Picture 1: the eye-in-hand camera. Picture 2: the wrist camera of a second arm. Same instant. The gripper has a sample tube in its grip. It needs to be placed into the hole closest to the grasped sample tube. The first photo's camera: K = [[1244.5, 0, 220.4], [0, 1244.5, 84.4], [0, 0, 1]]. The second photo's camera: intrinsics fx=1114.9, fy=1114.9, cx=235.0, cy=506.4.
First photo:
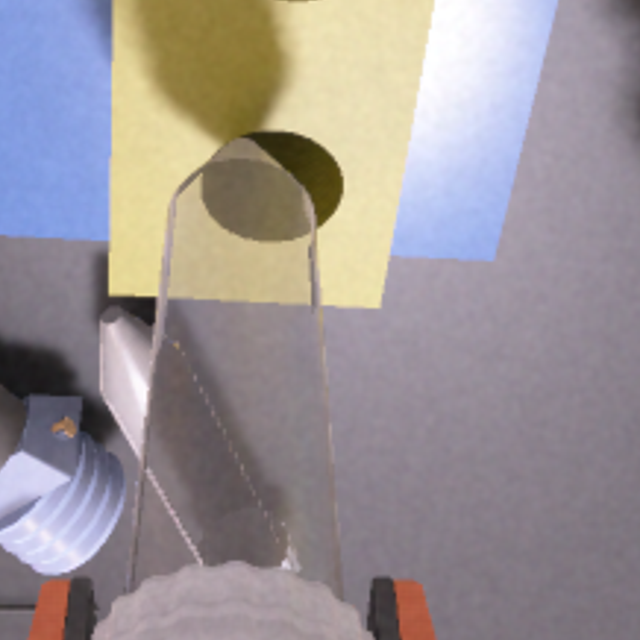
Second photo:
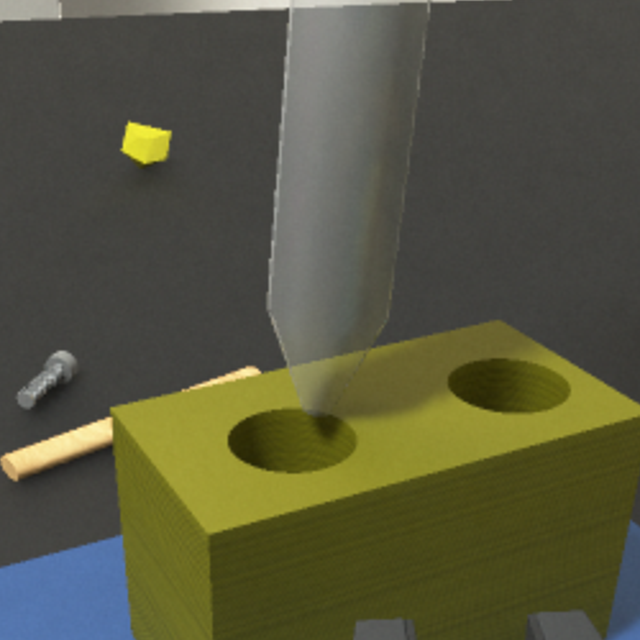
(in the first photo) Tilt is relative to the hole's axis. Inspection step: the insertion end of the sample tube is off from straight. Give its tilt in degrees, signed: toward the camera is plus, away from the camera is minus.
-6°
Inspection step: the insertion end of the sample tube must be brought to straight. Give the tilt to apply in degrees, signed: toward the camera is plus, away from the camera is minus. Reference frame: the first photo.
6°
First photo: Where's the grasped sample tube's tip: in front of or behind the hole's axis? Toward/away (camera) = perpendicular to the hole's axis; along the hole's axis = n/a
in front
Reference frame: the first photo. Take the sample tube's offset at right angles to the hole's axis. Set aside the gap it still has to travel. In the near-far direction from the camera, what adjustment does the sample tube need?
Move it farther from the camera.
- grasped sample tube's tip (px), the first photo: (242, 152)
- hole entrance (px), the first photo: (272, 188)
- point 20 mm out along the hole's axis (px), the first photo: (275, 272)
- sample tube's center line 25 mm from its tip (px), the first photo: (240, 245)
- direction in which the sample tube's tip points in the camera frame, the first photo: [0.02, -0.47, 0.88]
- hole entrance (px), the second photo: (292, 439)
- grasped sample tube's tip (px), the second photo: (317, 410)
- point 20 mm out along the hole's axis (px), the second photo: (292, 336)
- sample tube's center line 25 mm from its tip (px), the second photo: (331, 279)
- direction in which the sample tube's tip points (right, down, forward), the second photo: [-0.06, 0.87, 0.49]
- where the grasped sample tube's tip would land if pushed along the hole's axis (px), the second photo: (317, 416)
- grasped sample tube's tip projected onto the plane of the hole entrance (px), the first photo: (242, 147)
